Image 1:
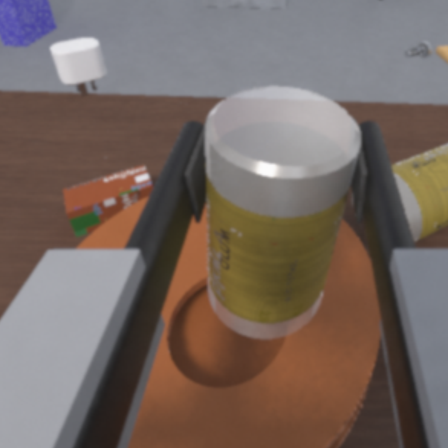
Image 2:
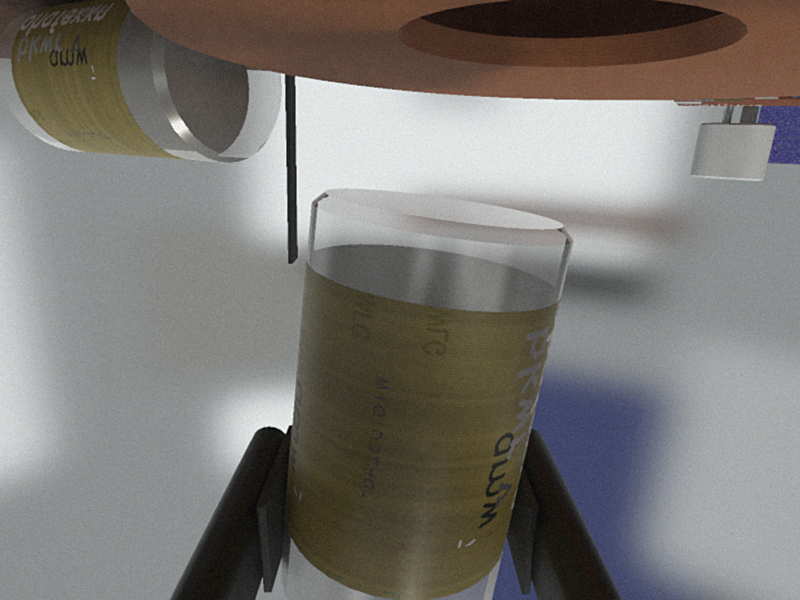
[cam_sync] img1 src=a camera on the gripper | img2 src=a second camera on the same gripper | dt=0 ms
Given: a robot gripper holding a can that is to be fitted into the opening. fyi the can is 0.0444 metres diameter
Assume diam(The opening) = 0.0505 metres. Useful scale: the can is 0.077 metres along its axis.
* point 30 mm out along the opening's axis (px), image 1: [223, 277]
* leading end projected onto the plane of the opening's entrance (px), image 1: [267, 321]
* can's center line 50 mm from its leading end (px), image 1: [277, 190]
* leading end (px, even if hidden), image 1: [266, 283]
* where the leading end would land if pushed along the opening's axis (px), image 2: [454, 37]
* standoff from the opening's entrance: 26 mm
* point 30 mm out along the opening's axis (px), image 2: [535, 232]
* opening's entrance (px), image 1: [229, 321]
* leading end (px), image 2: [443, 206]
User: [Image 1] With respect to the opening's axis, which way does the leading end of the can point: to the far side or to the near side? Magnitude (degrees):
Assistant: far side, 1.4°
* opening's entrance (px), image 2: [557, 42]
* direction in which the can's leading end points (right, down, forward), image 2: [0.13, -0.95, -0.27]
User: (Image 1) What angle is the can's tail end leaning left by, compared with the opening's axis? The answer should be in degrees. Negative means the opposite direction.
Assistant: -5.0
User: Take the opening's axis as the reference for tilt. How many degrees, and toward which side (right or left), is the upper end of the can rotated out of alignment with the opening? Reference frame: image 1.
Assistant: 5.0° to the right
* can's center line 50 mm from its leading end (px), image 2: [403, 459]
